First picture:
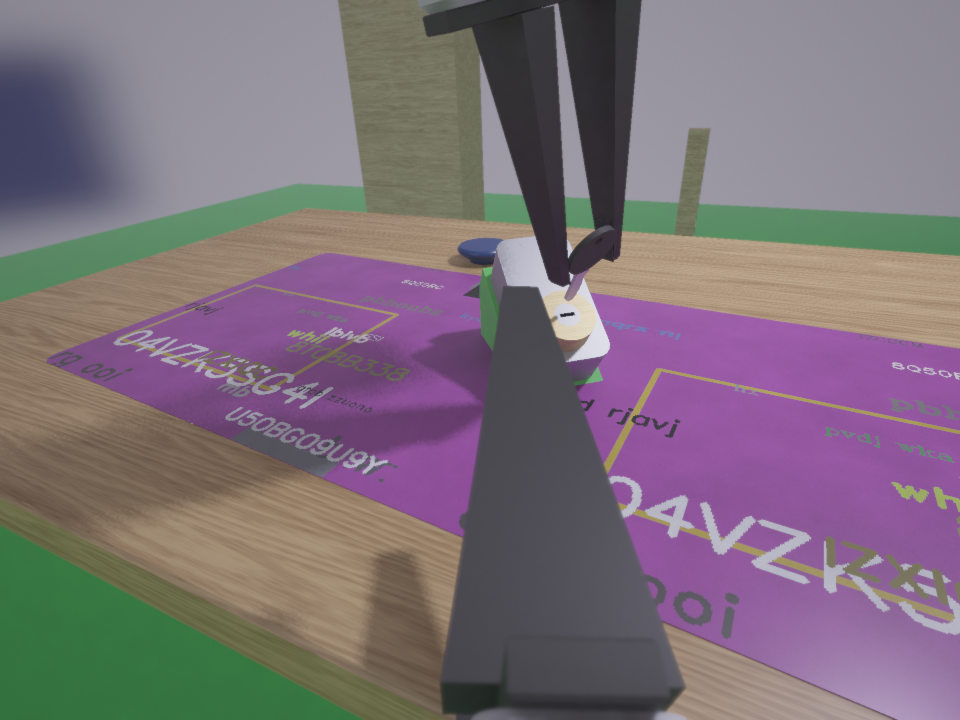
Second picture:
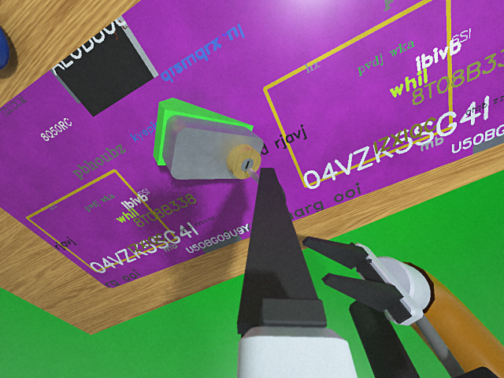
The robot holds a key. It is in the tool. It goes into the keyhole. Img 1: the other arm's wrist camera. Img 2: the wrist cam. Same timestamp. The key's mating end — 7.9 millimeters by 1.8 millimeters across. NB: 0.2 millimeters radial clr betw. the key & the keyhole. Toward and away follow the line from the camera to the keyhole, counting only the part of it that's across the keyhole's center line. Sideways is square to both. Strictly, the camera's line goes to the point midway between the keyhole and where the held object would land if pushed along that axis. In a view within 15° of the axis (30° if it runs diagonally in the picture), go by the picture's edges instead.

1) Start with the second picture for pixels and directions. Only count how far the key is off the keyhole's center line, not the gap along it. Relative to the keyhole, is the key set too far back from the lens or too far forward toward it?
Too far forward toward the lens, 3.3 mm.
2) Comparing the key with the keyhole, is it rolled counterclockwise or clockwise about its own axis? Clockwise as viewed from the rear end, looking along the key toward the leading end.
Counterclockwise
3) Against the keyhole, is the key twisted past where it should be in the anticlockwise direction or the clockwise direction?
anticlockwise
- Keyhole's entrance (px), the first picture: x=567, y=314
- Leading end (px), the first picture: x=569, y=299
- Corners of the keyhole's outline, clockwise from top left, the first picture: x=559, y=313, x=574, y=311, x=575, y=315, x=560, y=317
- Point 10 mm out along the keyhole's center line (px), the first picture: x=572, y=303
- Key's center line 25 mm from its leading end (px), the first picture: x=583, y=268
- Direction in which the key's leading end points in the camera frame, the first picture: [-0.11, 0.47, 0.87]
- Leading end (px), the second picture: x=248, y=169
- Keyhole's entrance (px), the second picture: x=247, y=165
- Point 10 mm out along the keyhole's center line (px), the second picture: x=253, y=170
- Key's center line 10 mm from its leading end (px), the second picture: x=254, y=175
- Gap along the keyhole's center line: 8.2 mm
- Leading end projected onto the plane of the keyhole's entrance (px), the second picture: x=243, y=164
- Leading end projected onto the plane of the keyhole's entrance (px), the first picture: x=565, y=308
